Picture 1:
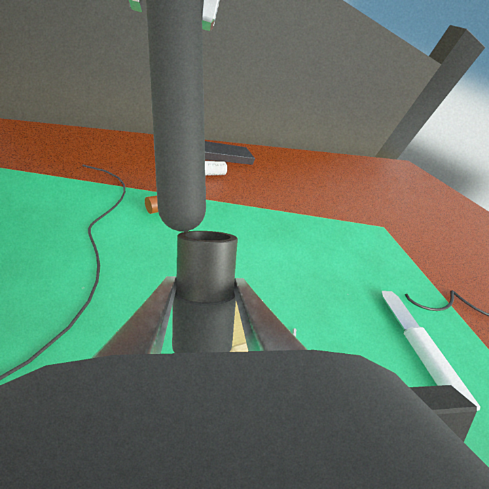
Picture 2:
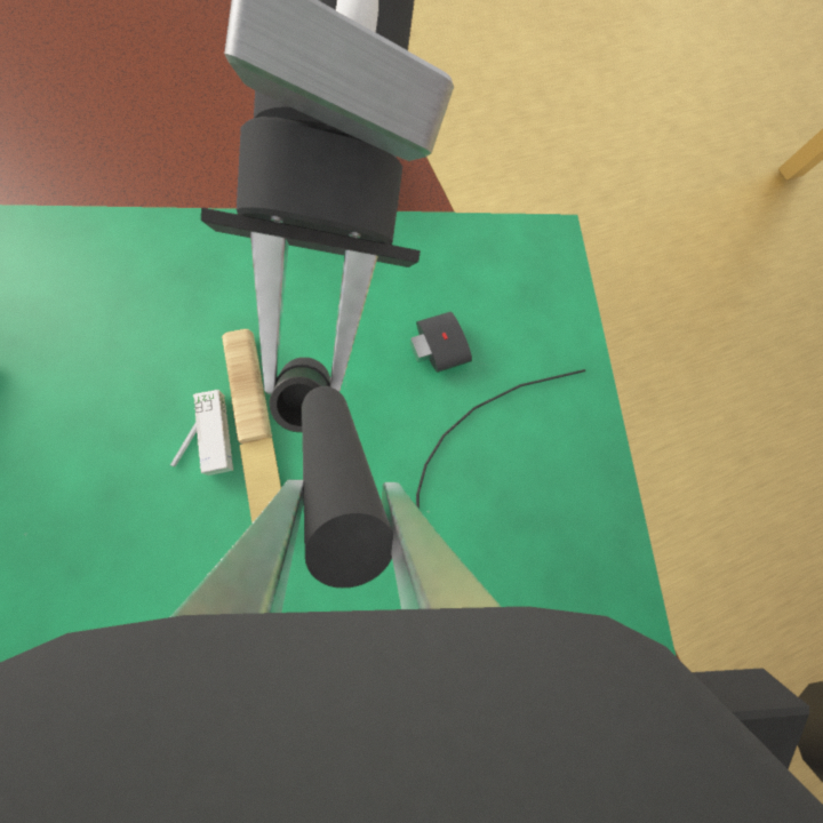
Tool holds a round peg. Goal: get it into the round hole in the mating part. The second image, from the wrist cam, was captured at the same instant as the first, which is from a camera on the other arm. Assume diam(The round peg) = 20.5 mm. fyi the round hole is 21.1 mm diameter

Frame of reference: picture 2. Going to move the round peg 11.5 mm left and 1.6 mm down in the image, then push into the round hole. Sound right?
No. Tilt the round peg's tail end 3.2° left and 4.1° up in the image, pivoting on its leading end. Then make that move, and slide it straight in.
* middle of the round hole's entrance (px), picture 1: (208, 235)
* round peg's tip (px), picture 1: (183, 231)
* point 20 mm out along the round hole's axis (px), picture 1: (210, 191)
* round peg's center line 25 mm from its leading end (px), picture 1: (181, 172)
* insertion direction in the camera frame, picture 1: [-0.08, 0.97, 0.22]
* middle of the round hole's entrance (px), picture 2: (299, 405)
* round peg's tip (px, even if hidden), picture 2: (323, 402)
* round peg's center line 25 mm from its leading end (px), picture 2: (327, 420)
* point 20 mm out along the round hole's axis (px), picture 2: (296, 416)
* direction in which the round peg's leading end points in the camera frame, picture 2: [-0.24, -0.34, 0.91]
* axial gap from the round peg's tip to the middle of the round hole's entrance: 2.2 mm
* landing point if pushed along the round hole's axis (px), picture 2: (323, 400)
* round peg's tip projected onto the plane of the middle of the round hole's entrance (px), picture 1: (183, 235)

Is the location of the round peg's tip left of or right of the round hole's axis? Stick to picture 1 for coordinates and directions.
left

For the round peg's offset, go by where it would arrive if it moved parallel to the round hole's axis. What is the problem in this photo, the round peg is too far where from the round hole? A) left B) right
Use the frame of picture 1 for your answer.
A
